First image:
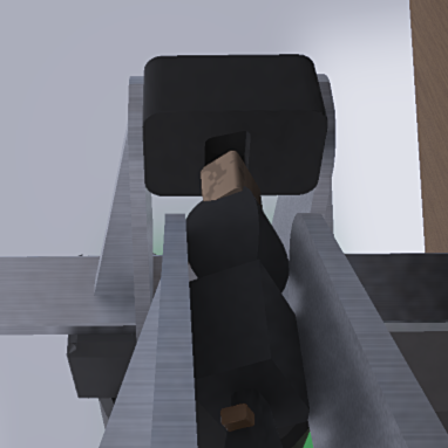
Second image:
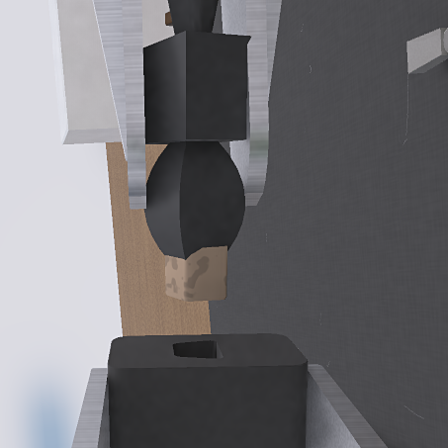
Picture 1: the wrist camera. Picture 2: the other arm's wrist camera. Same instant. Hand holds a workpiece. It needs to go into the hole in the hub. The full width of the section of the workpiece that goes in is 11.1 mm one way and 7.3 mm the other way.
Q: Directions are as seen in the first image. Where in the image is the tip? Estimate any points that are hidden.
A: (229, 177)
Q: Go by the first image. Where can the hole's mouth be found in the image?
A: (226, 156)
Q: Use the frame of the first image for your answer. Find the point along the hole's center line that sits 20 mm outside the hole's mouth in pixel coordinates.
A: (234, 242)
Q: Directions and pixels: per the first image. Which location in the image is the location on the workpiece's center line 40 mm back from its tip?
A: (250, 394)
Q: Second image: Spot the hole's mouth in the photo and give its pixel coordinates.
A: (196, 349)
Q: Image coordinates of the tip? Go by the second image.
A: (193, 296)
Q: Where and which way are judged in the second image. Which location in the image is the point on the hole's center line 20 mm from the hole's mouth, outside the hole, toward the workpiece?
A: (196, 231)
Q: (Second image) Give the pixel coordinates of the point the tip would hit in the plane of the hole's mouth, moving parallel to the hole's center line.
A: (193, 344)
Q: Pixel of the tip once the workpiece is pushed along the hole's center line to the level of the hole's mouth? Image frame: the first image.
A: (225, 142)
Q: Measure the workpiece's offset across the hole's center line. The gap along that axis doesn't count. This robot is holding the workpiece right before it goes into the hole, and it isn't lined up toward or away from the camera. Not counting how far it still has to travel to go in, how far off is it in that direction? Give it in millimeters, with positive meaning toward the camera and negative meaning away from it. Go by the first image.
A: +3 mm
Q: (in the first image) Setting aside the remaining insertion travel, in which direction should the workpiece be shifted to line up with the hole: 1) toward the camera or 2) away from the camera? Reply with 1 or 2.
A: 2
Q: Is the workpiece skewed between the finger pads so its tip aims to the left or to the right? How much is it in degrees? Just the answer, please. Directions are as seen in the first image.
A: Left, 1°
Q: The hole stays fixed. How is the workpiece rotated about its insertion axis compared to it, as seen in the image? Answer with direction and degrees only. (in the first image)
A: counterclockwise 26 degrees
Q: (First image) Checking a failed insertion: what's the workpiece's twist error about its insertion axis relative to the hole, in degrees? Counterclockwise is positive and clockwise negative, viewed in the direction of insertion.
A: 26°
